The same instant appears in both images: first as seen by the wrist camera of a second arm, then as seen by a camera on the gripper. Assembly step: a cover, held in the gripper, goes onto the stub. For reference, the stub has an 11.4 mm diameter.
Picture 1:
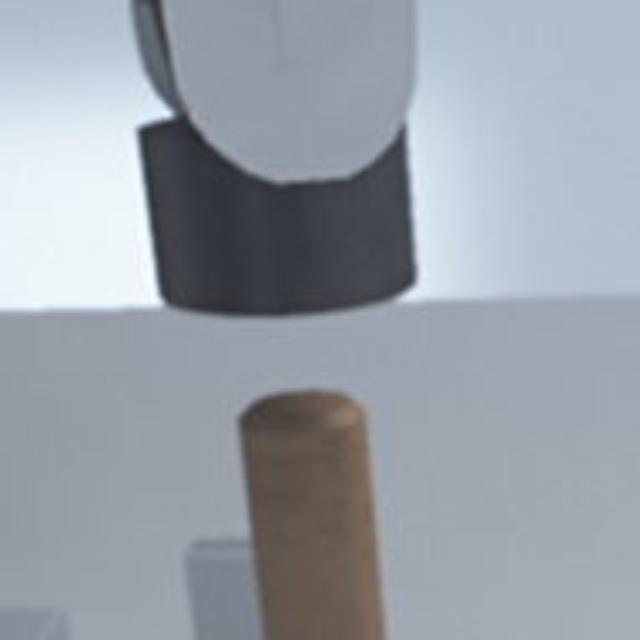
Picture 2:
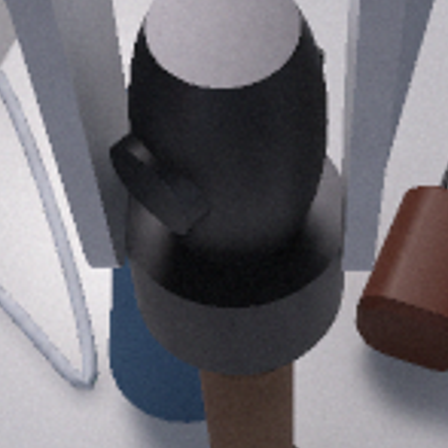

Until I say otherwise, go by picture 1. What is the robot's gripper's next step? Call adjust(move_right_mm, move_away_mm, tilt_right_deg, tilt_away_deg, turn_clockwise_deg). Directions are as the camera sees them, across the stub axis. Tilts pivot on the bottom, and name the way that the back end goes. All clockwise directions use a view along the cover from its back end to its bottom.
adjust(-0.1, -0.1, 0, 0, 0)
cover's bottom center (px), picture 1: x=289, y=289
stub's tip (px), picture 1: x=300, y=403
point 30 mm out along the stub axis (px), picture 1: x=264, y=49
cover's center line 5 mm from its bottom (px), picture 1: x=283, y=230
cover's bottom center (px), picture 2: x=239, y=283
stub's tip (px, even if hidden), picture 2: x=244, y=331
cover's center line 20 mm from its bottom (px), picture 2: x=232, y=172
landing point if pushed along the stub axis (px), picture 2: x=243, y=330
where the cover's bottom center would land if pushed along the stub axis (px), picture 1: x=301, y=402
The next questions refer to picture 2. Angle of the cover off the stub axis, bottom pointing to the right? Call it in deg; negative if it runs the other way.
0
